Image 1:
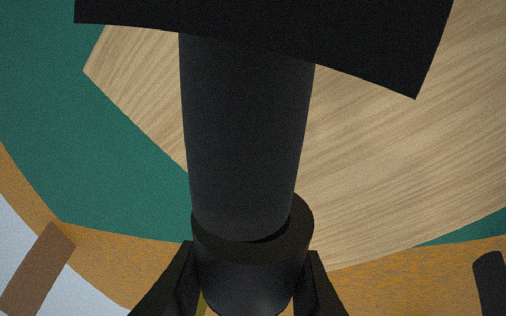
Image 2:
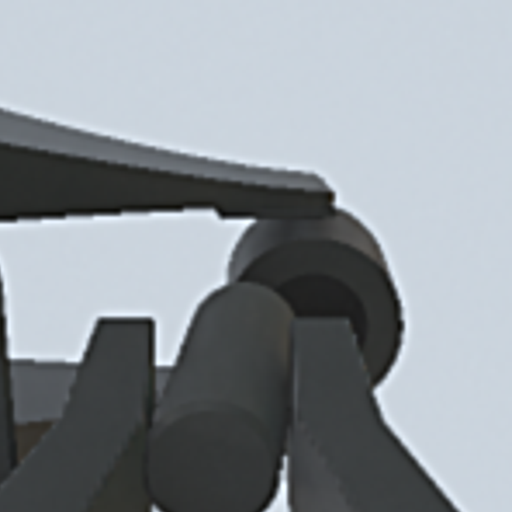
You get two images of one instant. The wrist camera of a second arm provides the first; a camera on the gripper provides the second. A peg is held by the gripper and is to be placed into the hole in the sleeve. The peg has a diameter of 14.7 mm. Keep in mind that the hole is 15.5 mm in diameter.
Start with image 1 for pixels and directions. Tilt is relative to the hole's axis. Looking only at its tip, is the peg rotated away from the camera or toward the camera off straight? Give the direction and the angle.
Away from the camera, 3°

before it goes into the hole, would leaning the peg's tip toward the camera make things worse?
no

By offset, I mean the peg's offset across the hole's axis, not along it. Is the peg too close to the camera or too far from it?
Too close

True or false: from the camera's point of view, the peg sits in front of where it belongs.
True

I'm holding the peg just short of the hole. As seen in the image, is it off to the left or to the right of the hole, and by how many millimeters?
To the left, 2.2 mm

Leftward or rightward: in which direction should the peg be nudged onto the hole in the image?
Rightward

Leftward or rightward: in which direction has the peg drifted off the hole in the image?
Leftward
